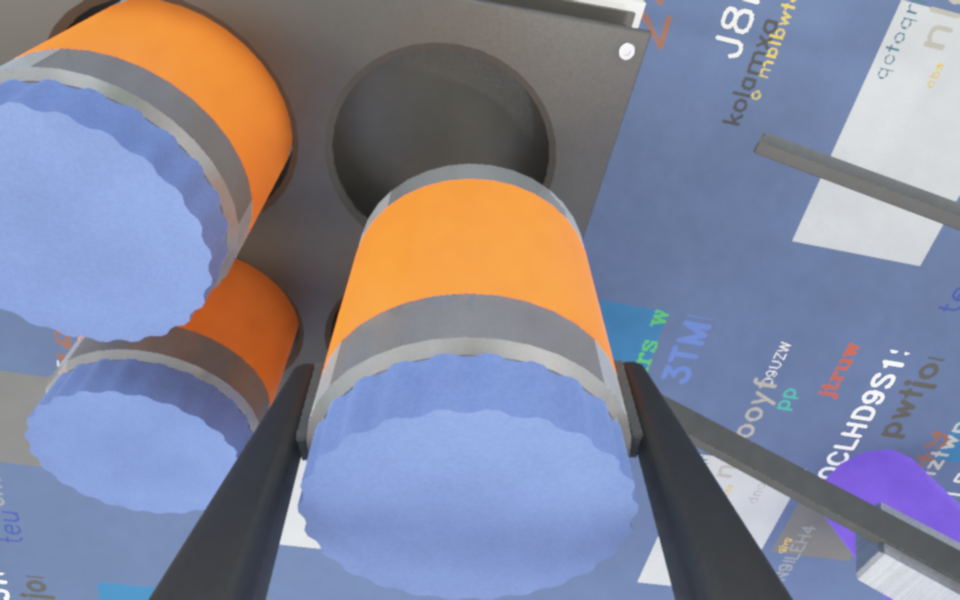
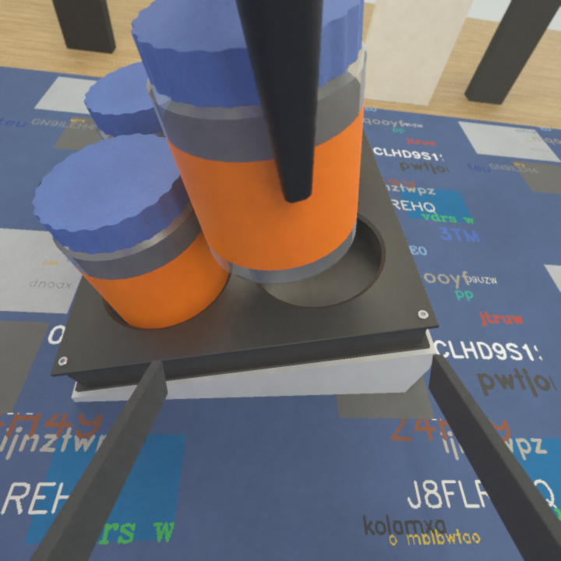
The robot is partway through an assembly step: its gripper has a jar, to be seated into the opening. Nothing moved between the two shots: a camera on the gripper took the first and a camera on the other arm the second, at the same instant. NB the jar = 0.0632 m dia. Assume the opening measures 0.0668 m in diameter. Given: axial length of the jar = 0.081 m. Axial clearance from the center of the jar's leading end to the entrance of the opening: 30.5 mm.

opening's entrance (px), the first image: (441, 162)
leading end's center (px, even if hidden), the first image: (471, 263)
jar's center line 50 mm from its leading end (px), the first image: (470, 393)
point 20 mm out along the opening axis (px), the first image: (438, 195)
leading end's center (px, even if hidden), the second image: (281, 228)
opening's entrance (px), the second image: (315, 251)
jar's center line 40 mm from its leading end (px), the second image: (268, 145)
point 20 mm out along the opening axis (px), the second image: (312, 223)
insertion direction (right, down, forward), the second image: [0.13, 0.59, 0.80]
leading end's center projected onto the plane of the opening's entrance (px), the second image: (289, 272)
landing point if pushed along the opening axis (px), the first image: (471, 208)
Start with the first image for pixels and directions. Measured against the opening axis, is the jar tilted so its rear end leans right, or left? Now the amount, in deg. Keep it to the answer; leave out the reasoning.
left, 1°
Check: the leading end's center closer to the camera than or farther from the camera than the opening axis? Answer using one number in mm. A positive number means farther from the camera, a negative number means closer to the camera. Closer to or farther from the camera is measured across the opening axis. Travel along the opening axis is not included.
15.6
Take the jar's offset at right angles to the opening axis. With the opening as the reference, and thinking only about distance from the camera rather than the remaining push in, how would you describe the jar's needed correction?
Closer to the camera
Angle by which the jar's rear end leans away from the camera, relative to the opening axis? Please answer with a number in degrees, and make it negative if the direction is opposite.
-1
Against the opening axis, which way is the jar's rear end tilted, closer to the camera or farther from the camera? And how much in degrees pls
closer, 1°
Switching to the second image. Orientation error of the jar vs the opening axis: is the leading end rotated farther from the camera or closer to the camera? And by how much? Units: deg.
closer, 1°
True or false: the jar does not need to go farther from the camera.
False
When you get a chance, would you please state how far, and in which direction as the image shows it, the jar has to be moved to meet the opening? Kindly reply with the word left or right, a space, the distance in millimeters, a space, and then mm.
right 14.3 mm
